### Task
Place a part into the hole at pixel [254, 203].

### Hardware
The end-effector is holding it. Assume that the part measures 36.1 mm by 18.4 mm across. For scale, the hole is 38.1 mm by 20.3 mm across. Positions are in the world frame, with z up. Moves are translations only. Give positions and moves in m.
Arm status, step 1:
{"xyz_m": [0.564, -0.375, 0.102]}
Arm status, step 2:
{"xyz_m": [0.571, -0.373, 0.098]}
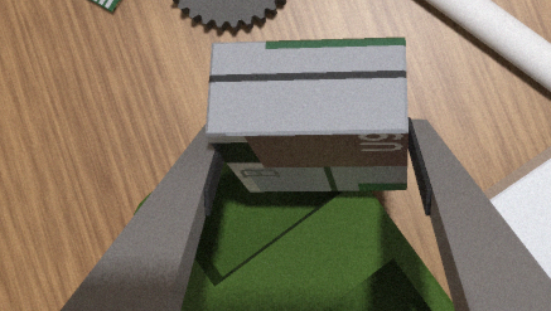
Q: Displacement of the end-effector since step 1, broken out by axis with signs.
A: [0.007, 0.002, -0.004]
